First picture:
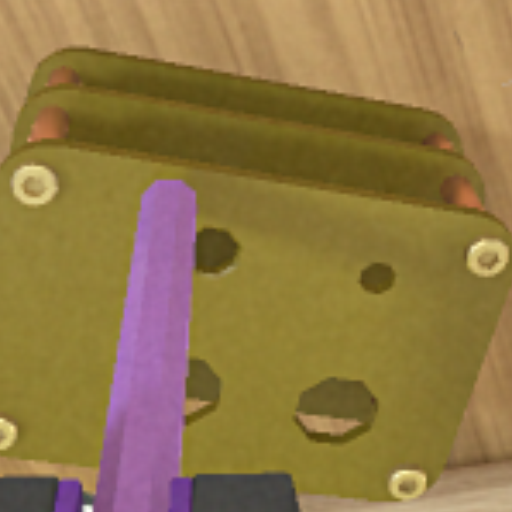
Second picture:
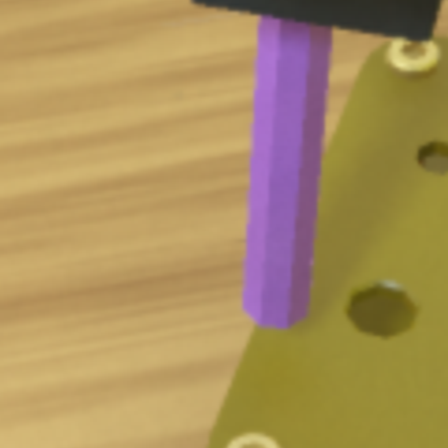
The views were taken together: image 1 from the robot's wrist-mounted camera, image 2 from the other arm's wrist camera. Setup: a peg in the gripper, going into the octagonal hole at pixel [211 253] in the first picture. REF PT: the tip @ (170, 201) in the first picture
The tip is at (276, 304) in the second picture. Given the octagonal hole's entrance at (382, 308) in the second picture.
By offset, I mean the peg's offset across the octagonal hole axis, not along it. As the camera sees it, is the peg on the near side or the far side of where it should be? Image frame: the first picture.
the near side
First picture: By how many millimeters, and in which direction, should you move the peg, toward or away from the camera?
11.1 mm away from the camera
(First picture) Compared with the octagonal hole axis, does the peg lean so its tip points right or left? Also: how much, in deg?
2.1° right
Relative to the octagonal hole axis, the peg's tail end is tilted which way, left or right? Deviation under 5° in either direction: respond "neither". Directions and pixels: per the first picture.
neither
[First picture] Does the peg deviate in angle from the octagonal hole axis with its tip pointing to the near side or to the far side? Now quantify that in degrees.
1.3° to the near side
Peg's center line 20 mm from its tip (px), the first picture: (159, 297)
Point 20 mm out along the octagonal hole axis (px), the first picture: (214, 345)
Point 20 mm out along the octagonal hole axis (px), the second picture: (394, 176)
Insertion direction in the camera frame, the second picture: [-0.03, 0.58, 0.81]
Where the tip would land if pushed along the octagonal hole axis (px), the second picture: (274, 336)
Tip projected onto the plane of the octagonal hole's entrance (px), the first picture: (170, 182)
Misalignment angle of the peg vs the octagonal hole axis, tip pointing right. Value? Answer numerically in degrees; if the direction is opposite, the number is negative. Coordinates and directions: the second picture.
-1.2
